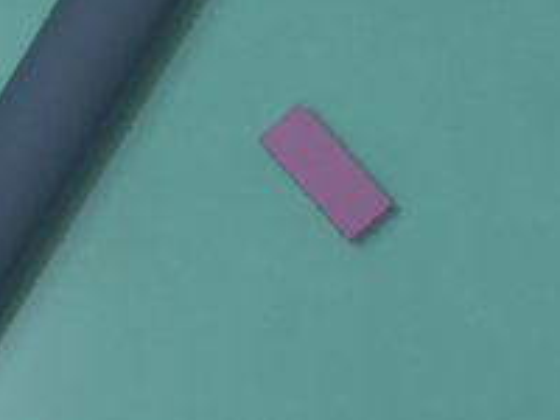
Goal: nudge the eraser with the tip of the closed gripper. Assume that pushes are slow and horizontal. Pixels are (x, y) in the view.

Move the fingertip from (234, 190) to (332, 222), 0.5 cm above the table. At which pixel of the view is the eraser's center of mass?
(324, 172)

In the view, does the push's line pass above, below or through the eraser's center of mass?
Below it

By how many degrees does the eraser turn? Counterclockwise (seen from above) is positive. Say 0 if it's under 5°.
15
